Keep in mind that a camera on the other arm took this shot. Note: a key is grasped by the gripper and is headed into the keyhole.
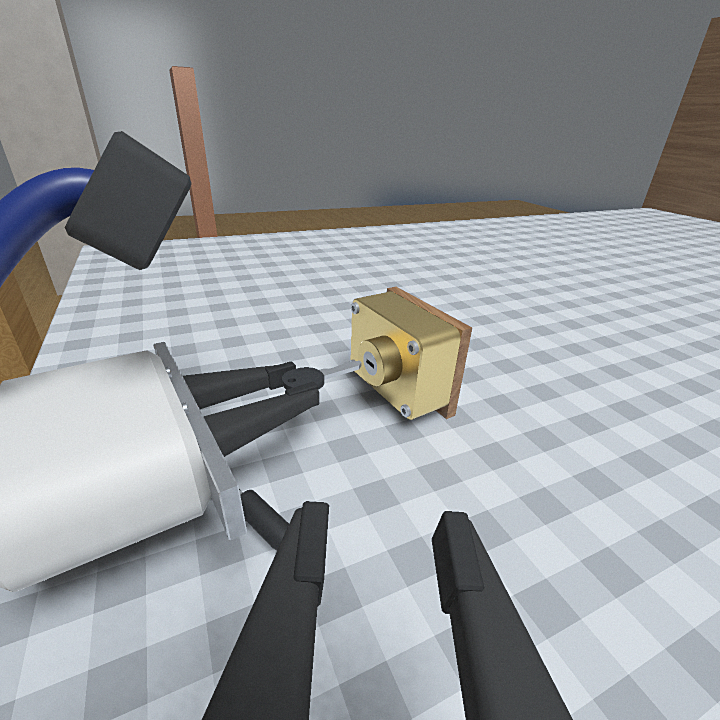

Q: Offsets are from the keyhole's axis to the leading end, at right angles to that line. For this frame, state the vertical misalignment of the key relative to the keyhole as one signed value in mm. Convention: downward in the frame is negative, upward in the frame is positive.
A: +1.6 mm
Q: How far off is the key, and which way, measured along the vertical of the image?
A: 1.6 mm toward the top
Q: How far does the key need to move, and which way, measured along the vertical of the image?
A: 1.6 mm toward the bottom
